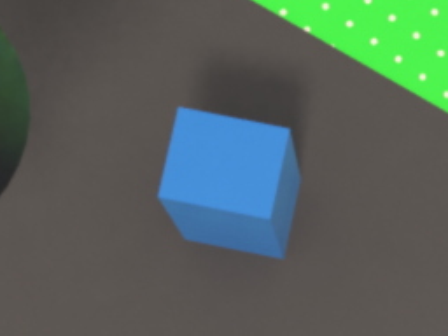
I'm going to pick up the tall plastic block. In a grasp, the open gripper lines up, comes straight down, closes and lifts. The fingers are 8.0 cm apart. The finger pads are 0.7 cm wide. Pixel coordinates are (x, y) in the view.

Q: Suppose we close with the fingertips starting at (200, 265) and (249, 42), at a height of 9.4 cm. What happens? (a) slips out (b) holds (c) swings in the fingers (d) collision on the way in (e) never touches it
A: e
